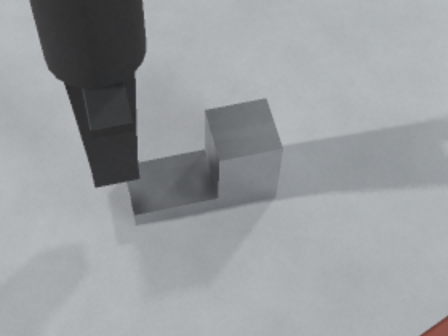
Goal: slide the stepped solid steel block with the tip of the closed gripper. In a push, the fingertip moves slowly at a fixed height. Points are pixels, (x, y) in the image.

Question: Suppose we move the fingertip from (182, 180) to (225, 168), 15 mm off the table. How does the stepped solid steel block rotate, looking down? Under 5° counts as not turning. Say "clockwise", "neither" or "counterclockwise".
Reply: neither
